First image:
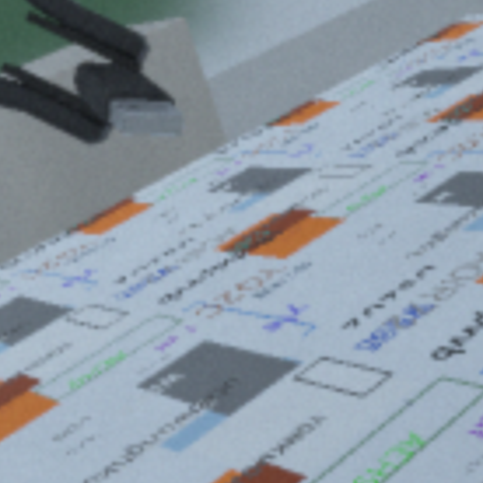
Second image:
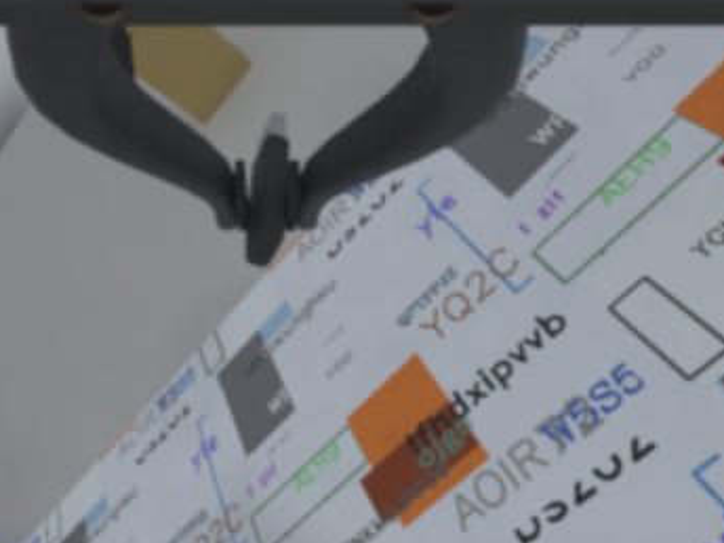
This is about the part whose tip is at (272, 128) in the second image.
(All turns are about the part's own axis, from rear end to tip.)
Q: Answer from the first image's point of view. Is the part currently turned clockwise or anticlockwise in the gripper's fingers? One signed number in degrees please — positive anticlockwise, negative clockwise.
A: +21
